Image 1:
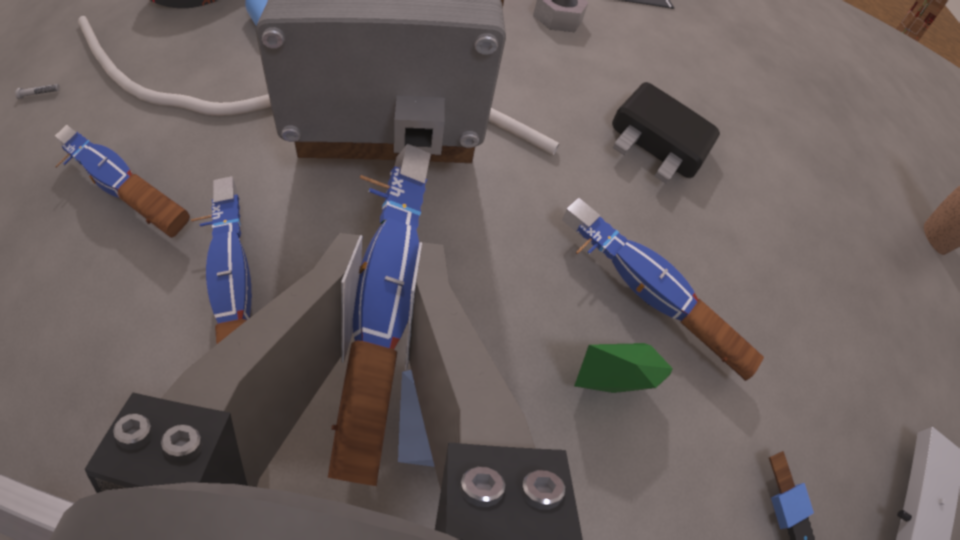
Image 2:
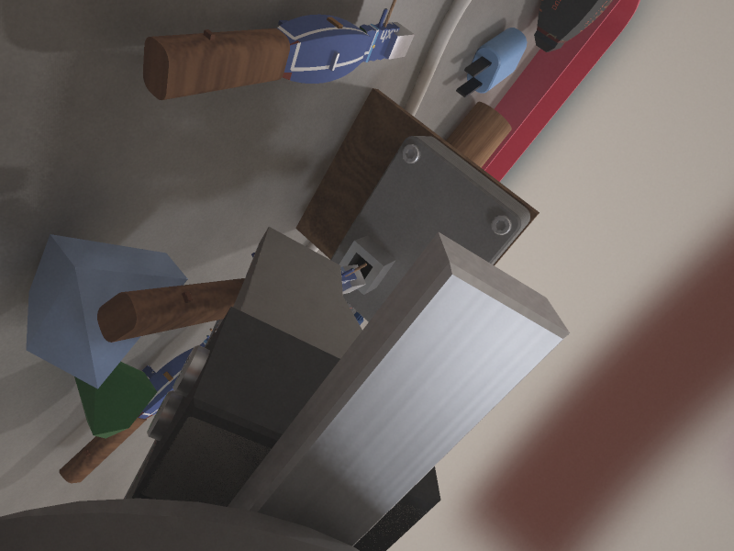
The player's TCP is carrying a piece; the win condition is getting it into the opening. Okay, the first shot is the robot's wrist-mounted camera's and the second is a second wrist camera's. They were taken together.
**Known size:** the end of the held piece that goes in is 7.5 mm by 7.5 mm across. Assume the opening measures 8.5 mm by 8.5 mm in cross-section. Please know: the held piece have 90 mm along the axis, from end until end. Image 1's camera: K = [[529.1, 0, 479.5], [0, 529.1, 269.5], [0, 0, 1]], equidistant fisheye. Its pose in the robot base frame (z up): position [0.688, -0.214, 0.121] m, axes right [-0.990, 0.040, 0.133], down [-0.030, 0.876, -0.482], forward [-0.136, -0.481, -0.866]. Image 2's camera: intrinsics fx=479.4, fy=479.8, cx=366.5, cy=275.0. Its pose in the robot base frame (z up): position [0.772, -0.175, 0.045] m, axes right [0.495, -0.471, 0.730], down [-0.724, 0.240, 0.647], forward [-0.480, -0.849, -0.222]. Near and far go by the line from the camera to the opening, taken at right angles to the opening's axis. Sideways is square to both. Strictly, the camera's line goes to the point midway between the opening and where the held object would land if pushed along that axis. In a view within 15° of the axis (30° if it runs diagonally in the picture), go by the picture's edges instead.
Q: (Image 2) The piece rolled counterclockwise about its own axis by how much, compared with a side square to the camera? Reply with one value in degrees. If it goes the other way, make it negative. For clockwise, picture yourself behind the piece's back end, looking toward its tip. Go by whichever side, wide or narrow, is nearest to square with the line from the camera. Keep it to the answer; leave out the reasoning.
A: 17
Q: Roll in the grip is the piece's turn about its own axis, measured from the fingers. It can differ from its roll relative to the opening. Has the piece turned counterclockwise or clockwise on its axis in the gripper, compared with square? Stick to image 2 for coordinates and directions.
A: Clockwise
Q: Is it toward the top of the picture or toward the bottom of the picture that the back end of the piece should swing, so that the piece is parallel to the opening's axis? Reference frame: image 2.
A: Down
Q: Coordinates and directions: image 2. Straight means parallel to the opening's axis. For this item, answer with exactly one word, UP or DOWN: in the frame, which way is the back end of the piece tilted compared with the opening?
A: UP
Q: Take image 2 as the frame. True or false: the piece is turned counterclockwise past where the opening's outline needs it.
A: False
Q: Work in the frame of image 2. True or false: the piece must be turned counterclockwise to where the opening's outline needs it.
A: True
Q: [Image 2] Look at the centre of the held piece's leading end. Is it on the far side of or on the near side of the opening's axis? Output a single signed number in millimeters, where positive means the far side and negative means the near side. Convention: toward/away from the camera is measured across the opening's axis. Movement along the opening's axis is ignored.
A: -3
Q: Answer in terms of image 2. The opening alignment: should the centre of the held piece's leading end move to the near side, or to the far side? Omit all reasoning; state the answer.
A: Far side
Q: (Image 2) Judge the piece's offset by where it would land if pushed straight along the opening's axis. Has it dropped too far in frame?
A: Yes
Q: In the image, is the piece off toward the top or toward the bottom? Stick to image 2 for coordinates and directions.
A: Bottom
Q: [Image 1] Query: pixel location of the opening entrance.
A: (418, 137)
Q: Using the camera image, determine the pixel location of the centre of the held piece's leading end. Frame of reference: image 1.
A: (413, 154)
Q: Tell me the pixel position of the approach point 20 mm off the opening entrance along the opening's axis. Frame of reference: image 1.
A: (416, 189)
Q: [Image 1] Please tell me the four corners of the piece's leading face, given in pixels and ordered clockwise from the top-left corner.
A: (407, 143), (430, 153), (419, 165), (397, 156)
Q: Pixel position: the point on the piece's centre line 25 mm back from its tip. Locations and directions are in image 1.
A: (397, 230)
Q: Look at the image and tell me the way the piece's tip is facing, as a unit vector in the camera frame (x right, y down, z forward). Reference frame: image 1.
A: [0.11, -0.90, 0.41]
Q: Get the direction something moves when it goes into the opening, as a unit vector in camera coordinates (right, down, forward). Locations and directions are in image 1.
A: [-0.04, -0.88, 0.48]
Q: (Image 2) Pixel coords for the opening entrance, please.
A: (359, 268)
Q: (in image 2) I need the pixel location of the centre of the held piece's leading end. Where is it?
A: (354, 278)
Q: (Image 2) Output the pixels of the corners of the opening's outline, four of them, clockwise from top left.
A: (356, 252), (373, 267), (361, 283), (345, 269)
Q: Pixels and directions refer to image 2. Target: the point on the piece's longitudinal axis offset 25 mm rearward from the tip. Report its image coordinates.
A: (314, 285)
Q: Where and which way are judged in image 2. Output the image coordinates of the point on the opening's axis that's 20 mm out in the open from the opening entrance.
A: (330, 281)
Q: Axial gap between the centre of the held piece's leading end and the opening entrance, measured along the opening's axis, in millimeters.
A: 10 mm
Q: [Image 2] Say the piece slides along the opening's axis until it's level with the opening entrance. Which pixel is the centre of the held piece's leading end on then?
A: (367, 271)
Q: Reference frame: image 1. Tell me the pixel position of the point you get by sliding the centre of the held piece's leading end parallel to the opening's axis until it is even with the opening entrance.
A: (414, 129)
